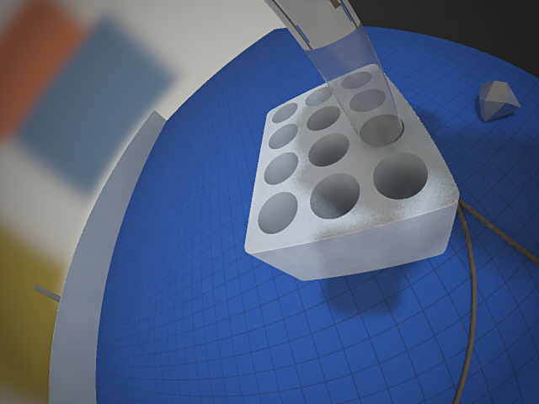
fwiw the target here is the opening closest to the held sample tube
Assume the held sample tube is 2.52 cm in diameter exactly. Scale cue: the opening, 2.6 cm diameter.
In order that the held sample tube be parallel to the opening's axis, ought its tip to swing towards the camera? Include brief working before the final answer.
Tip at [379, 130]
50 mm back along its center line: [339, 47]
If it were straight, that would be at [341, 44]
The difference has a component of 1.5 px towards the camera
At about 0.72 px/mm, that's 1.5 / 0.72 = 2.1 mm
Its back end leans asin(2.1 / 50) = 2° that way, so its tip points away from the camera
=> Yes
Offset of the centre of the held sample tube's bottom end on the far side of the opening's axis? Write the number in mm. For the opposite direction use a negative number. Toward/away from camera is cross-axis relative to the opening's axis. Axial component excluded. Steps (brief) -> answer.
Tip at [379, 130], opening at [381, 129]
Gap along the axis ≈ 2.1 mm
Pushed straight in, it lands at [380, 133]
Its miss has a component of 4.0 px towards the camera
Scale that way ≈ 1.22 px/mm
Offset = 4.0 / 1.22 = 3.3 mm
=> -3.3
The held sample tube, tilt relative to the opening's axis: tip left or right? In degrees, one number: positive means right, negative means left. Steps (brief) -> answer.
Tip at [379, 130]
50 mm back along its center line: [339, 47]
If it were straight, that would be at [341, 44]
The difference has a component of 3.6 px left
At about 2.4 px/mm, that's 3.6 / 2.4 = 1.5 mm
Its back end leans asin(1.5 / 50) = 2° that way, so its tip points right
=> 2
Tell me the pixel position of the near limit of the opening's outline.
[387, 145]
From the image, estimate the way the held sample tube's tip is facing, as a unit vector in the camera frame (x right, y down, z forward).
[0.61, 0.46, 0.65]
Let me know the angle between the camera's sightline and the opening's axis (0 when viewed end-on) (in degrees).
50
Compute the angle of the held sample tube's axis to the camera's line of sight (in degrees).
47
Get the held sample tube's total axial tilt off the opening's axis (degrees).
3
